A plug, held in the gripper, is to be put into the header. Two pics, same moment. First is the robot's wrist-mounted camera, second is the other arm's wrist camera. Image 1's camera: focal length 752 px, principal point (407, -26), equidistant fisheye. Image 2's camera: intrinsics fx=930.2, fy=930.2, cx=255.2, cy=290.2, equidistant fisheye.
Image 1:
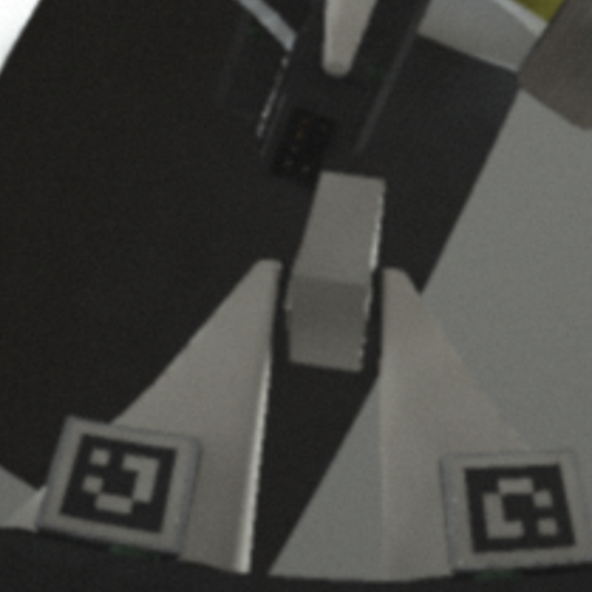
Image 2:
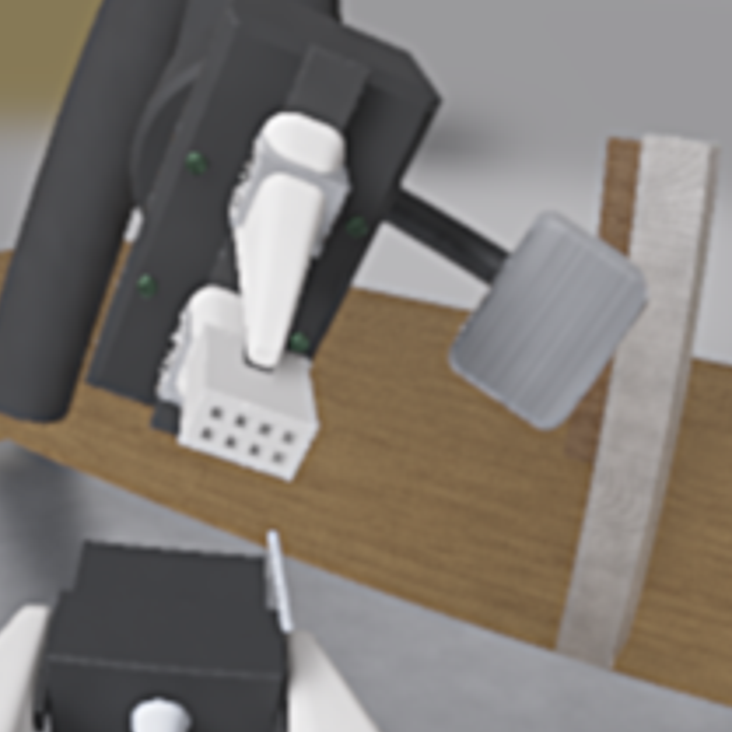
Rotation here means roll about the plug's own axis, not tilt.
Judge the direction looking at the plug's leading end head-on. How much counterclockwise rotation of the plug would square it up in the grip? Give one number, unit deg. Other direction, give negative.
0

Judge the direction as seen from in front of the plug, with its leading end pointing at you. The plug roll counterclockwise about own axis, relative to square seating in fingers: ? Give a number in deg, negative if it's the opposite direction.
0
